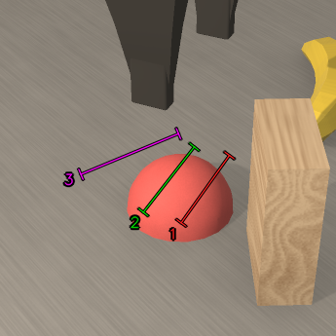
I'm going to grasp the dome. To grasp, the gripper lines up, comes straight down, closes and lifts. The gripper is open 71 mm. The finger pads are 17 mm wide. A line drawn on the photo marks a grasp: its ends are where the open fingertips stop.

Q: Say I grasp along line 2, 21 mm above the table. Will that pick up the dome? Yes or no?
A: No
